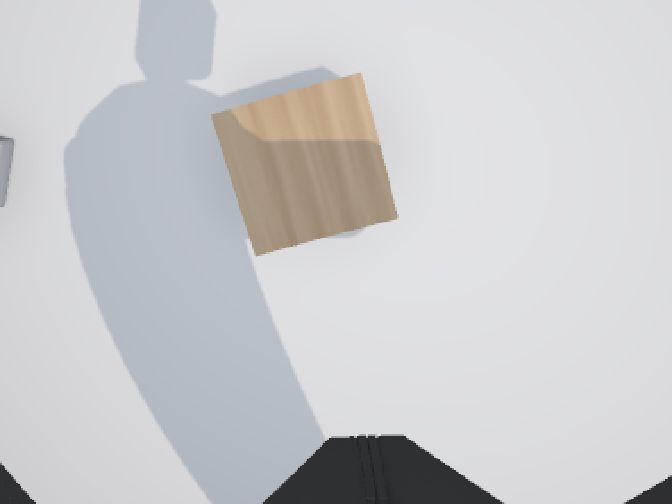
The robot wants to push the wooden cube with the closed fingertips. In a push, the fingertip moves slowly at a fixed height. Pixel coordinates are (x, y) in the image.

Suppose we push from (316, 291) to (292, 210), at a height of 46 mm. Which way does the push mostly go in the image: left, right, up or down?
up

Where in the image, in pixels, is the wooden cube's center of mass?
(306, 159)

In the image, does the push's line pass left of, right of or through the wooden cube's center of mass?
Left of it

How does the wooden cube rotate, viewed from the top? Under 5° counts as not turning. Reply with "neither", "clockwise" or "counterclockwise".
clockwise
